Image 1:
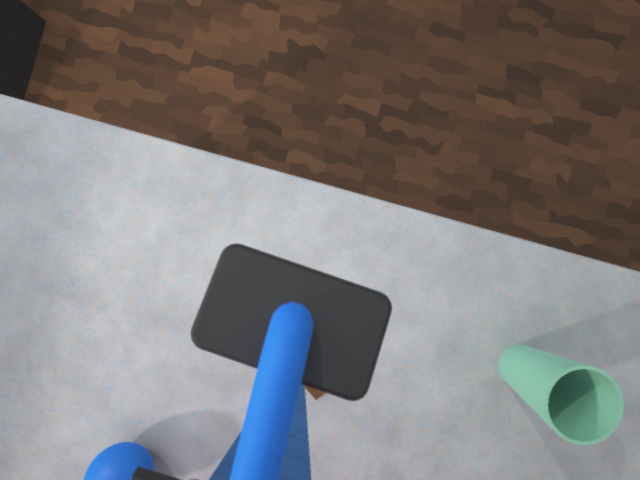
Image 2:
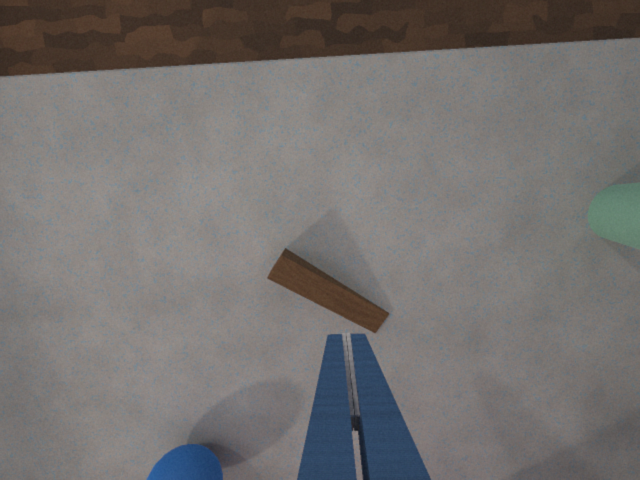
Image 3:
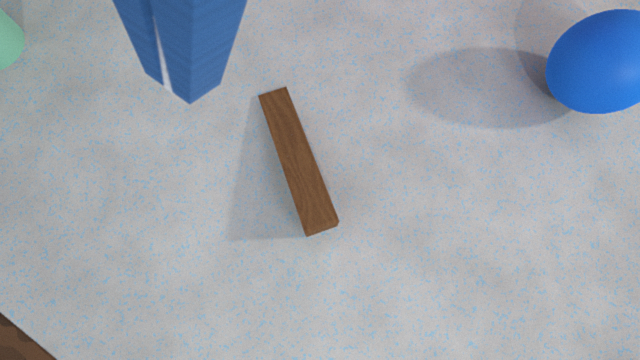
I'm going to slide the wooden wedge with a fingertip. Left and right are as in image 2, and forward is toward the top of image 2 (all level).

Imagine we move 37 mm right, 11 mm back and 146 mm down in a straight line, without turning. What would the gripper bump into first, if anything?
Nothing
